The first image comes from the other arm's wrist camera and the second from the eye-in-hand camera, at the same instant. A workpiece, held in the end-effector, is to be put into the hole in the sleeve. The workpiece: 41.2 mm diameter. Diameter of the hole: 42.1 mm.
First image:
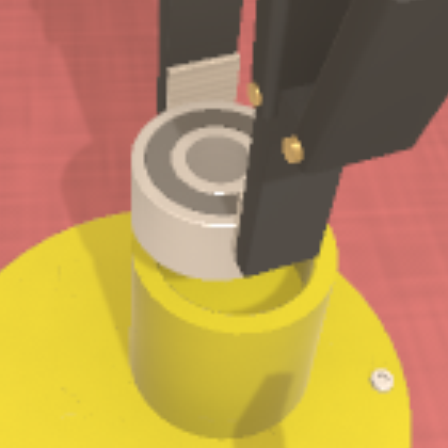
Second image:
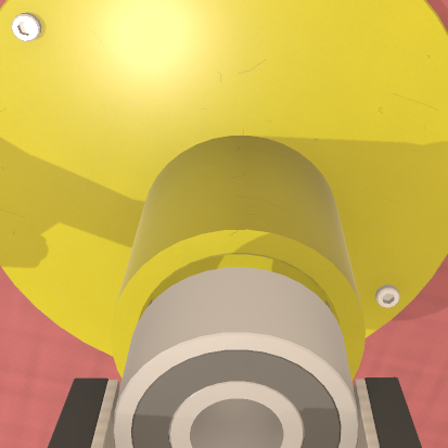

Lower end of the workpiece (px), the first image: [212, 214]
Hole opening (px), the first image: [235, 246]
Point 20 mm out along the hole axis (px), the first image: [241, 195]
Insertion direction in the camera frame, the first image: [-0.06, 0.71, 0.70]
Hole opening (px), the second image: [239, 341]
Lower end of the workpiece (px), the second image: [238, 360]
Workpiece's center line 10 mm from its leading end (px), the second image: [237, 395]
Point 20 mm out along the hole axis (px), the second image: [237, 406]
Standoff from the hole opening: 16.0 mm
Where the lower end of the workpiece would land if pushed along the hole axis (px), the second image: [238, 311]
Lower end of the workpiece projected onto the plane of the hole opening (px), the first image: [208, 254]
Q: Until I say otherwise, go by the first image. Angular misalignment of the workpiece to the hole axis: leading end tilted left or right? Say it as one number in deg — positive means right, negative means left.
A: 0
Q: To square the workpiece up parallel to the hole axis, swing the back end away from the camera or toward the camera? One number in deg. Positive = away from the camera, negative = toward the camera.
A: 0
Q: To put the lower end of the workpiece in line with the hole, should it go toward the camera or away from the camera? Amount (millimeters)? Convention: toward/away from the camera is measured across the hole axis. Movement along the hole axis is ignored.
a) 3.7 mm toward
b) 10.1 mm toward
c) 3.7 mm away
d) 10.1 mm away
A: c
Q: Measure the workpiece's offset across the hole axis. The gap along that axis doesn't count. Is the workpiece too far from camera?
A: No
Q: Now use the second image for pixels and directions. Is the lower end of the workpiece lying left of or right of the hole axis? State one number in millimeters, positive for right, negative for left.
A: -0.1
